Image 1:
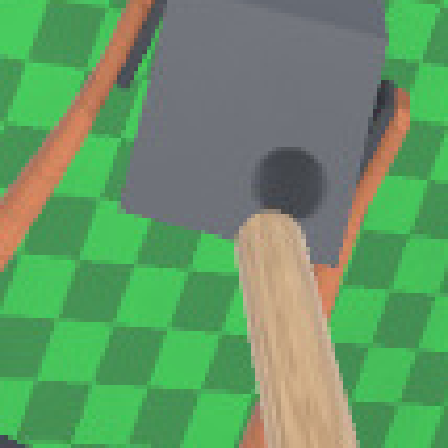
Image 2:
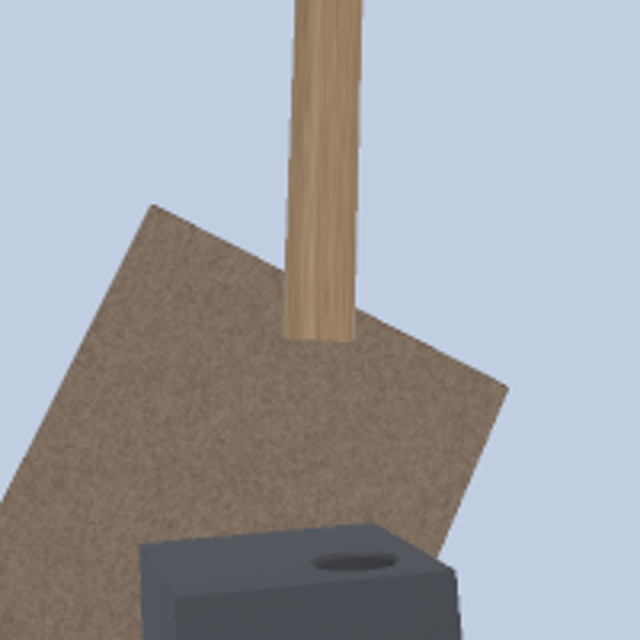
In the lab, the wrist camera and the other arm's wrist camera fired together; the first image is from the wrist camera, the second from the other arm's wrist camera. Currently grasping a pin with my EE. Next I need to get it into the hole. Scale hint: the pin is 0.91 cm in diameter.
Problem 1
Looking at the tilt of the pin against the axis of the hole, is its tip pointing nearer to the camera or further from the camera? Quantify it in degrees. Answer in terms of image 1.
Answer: 1° nearer

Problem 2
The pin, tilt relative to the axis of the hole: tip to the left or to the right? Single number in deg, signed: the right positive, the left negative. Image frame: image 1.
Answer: -7

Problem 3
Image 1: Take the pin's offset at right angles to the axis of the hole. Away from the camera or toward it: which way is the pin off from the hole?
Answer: toward

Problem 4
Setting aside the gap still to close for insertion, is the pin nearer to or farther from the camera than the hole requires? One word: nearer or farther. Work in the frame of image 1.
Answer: nearer
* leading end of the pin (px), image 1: (270, 246)
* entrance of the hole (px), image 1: (289, 185)
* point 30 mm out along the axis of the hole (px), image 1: (286, 272)
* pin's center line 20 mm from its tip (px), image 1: (285, 318)
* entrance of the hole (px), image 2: (354, 561)
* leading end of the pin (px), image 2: (317, 339)
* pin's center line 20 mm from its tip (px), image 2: (323, 178)
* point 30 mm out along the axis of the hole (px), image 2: (335, 300)
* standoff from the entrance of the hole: 25 mm
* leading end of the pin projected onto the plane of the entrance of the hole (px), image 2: (333, 561)
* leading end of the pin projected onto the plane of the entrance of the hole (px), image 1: (274, 175)
